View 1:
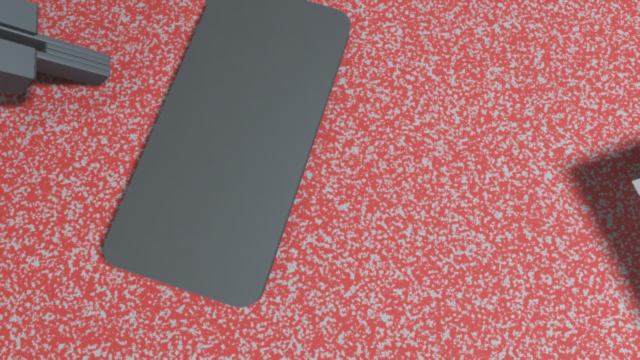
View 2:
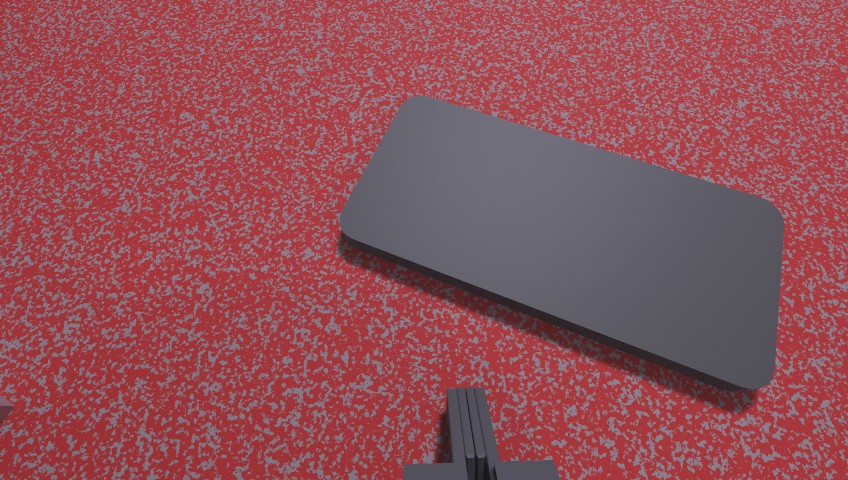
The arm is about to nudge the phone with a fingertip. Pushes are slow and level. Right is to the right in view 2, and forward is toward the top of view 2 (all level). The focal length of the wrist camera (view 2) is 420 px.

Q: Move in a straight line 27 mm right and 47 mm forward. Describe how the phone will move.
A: It slides along with almost no turn.

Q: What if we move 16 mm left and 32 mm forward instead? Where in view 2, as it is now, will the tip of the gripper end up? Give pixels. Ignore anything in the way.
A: (412, 299)

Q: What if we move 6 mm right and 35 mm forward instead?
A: (480, 289)

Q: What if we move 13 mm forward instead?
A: (463, 357)
